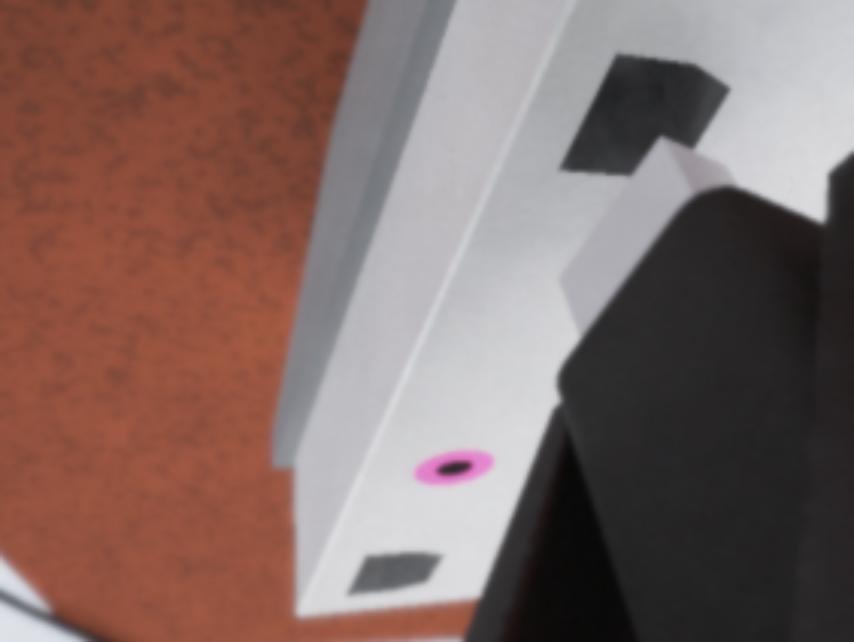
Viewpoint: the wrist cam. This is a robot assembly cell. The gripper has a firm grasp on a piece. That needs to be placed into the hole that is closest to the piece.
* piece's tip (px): (662, 228)
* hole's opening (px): (648, 121)
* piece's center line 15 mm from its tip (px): (731, 363)
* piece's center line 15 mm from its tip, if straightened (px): (707, 404)
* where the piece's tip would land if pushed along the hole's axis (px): (634, 119)
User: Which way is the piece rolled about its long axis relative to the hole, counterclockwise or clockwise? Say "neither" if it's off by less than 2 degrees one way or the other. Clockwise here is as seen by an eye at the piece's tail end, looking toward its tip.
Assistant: clockwise
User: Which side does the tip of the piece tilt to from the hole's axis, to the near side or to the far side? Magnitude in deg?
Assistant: far side, 15.0 degrees
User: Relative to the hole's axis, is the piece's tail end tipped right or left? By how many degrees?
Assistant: right, 8.7 degrees
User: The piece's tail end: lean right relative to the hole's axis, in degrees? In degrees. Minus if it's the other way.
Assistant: 8.7
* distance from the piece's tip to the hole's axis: 1.2 mm
